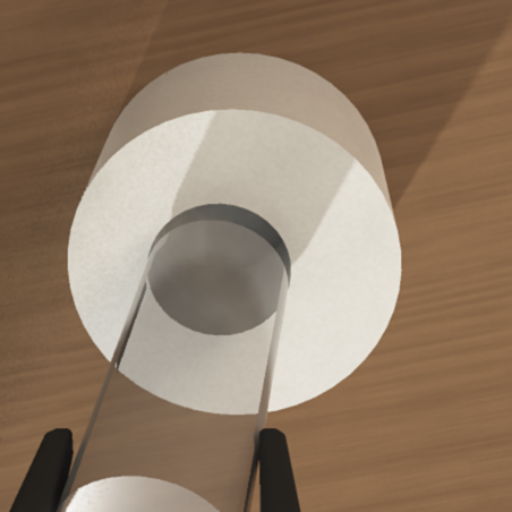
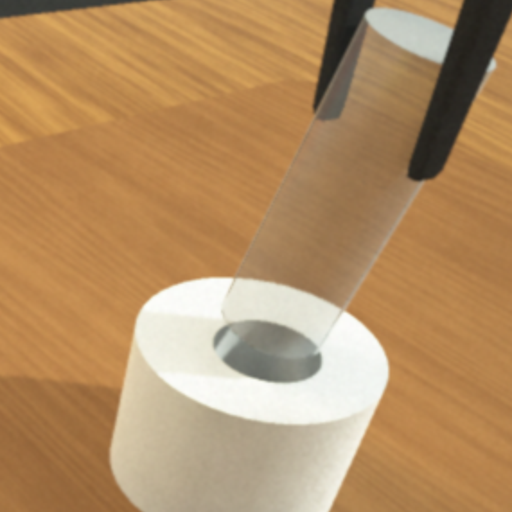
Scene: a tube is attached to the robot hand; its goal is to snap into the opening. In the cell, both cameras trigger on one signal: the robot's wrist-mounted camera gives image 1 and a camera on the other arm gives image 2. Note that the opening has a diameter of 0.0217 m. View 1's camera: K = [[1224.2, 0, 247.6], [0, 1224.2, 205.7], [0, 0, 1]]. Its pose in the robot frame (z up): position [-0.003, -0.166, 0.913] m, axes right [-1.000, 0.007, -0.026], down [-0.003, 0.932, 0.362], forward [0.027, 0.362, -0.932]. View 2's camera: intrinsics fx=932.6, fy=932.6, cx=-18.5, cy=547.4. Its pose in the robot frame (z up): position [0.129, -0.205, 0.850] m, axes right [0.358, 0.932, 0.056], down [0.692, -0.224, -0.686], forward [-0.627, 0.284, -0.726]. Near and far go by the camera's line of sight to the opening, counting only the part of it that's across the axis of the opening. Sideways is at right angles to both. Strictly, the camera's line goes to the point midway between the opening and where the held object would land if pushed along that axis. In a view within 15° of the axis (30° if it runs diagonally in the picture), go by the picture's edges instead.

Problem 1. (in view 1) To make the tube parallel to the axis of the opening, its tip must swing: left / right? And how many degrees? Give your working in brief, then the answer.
Tip at [217, 278]
30 mm back along its center line: [182, 409]
If it were straight, that would be at [205, 380]
The difference has a component of 19.4 px left
At about 8.09 px/mm, that's 19.4 / 8.09 = 2.4 mm
Its back end leans asin(2.4 / 30) = 5° that way, so its tip points right
Final answer: 5° left
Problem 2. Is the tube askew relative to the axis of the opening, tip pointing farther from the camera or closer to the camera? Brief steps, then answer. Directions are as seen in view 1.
If it were straight, the tube would be seen about 25° from end-on
It's seen about 34° from end-on
Its back end leans 34 - 25 = 9° farther from the camera, so its tip points closer to the camera
Final answer: closer
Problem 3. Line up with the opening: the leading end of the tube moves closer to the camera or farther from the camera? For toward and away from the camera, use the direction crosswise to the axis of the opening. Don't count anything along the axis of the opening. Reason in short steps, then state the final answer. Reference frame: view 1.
View 1: tip at [217, 278], opening at [219, 270]
View 2: tip at [269, 327], opening at [267, 350]
Let g be the gap along the axis, d the offset away from view 1's camera, and s the offset to the right in view 1
s ≈ -0.1 mm
In view 1 it looks 1.1 mm out along the axis: 0.41 g + 0.91 d = 1.1
In view 2 it looks 4.2 mm out along the axis: 0.85 g + 0.31 d + 0.43 s = 4.2
Solving: g = 5.4 mm, d = -1.2 mm
Final answer: farther
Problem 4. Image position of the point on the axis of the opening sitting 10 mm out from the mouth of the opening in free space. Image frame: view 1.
[215, 299]
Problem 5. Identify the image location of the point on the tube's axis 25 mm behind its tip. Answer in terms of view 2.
[334, 211]
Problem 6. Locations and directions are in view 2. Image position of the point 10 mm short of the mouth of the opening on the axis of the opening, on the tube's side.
[281, 306]
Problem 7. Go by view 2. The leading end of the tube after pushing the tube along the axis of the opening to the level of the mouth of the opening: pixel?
[261, 351]
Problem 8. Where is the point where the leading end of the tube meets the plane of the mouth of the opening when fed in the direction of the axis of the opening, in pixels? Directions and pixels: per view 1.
[219, 263]
